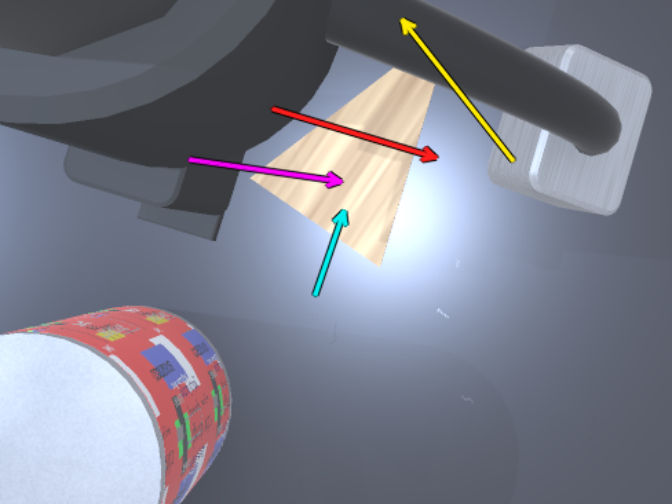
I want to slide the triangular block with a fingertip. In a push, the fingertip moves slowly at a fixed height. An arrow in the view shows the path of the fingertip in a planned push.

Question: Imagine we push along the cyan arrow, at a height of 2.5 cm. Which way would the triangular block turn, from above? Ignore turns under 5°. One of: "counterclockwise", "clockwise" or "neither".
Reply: neither
